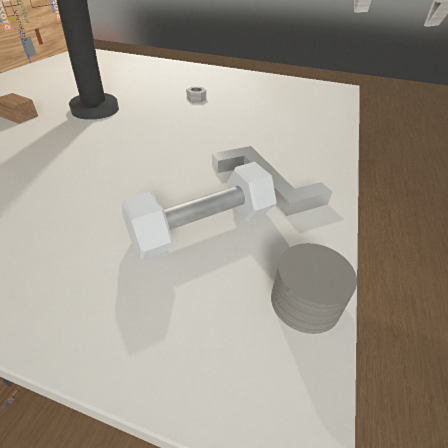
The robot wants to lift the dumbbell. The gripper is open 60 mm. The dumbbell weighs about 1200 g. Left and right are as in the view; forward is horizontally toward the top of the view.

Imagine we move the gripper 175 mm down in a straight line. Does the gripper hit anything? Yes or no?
No
